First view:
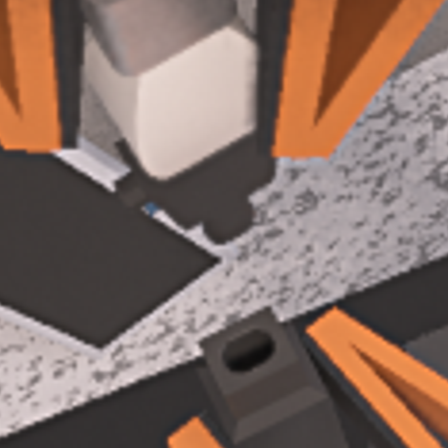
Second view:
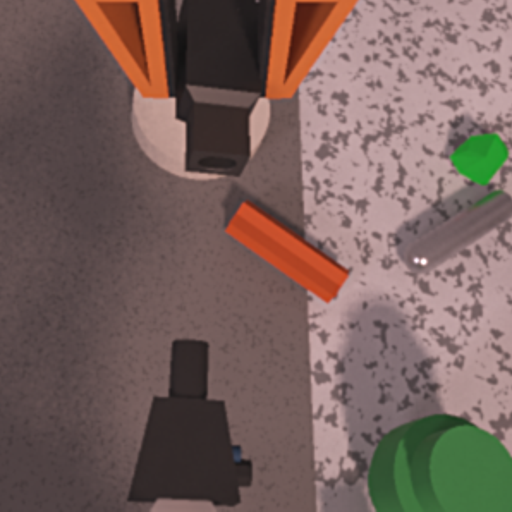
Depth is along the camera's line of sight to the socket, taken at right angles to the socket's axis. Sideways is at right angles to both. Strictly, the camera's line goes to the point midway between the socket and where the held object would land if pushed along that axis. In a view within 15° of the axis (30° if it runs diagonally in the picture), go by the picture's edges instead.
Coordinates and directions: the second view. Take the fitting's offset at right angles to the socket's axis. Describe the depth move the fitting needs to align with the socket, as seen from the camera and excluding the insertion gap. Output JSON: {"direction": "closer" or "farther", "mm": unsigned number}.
{"direction": "closer", "mm": 1}
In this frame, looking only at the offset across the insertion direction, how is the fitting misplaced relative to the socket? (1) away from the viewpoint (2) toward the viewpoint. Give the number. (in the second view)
1
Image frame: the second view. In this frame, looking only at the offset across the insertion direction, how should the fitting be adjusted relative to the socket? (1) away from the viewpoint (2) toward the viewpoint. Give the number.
2
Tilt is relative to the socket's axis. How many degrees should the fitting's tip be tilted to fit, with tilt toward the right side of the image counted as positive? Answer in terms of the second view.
-2°
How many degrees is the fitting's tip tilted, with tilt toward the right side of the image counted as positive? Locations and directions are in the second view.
2°
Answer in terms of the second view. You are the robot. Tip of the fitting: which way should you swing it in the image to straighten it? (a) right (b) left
b
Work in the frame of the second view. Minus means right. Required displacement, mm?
-4 mm
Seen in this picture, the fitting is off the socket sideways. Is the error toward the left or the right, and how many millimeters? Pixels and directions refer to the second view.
Toward the left, 4 mm
